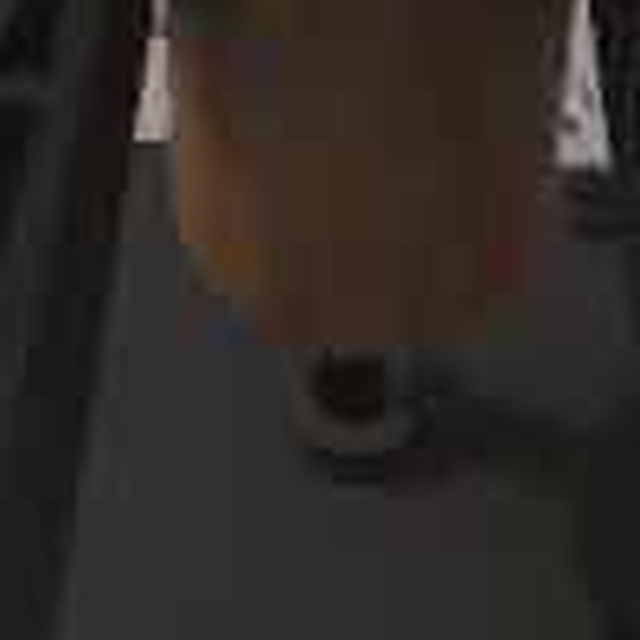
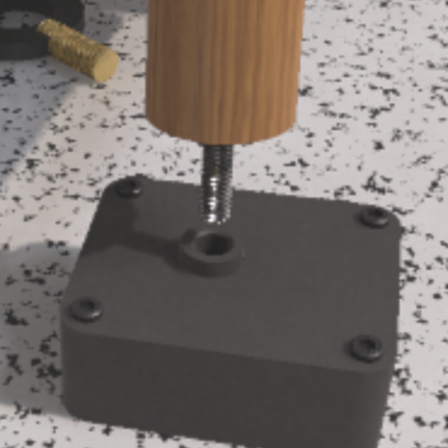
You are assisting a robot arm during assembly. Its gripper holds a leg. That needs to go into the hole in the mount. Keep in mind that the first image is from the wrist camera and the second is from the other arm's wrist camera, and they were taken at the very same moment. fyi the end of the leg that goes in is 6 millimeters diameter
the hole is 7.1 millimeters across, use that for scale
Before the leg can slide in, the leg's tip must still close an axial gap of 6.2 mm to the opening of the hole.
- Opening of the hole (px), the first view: (357, 379)
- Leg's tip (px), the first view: (357, 327)
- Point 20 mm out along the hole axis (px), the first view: (358, 201)
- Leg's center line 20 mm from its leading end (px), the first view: (362, 176)
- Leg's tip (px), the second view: (214, 216)
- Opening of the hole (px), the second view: (212, 242)
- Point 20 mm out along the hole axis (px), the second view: (218, 157)
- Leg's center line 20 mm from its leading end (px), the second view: (219, 121)
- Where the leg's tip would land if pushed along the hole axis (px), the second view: (212, 242)
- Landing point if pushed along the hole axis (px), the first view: (357, 380)
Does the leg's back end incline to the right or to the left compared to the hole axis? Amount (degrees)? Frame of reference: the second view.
Left, 1°
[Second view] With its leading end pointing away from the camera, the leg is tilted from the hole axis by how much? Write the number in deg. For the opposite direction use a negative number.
-9
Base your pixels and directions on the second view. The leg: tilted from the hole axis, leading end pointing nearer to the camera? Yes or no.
Yes
